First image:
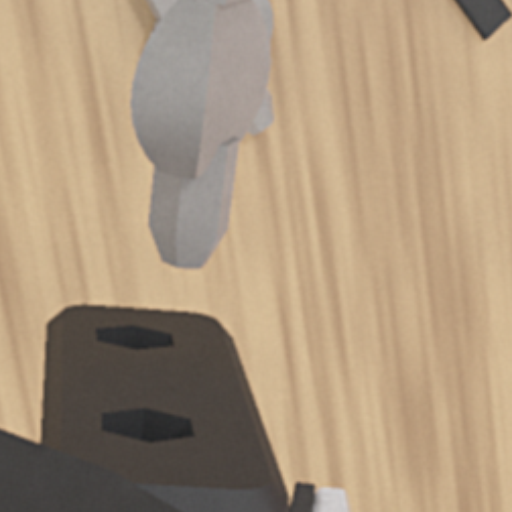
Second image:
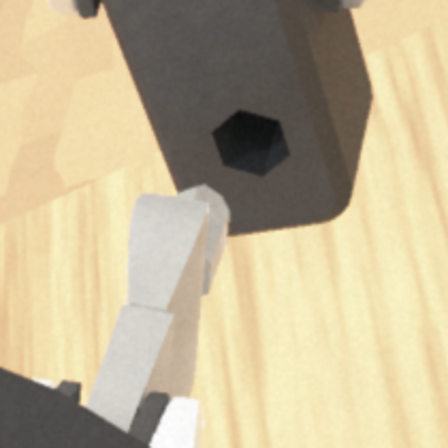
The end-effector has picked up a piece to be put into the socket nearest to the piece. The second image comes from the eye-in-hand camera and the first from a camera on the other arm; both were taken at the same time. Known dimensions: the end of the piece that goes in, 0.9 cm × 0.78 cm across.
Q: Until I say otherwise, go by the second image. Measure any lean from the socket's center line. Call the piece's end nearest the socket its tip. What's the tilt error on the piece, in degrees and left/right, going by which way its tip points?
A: 2.5° right
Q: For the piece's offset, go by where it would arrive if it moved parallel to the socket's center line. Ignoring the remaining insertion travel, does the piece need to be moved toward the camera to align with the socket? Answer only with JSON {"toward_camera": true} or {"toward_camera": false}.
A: {"toward_camera": true}
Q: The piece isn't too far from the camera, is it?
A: Yes, it is.
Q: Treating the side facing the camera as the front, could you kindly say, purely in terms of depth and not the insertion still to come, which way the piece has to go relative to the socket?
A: Toward the front
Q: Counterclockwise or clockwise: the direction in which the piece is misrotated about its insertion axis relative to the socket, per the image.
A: clockwise
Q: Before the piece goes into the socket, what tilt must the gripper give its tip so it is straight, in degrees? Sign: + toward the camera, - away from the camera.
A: +2.4°
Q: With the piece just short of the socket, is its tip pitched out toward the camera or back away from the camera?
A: Back away from the camera
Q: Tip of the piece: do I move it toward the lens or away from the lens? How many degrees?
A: Toward the lens, 2.4°
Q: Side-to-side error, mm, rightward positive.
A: -3.4 mm
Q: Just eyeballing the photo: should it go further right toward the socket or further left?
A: It should go further right.
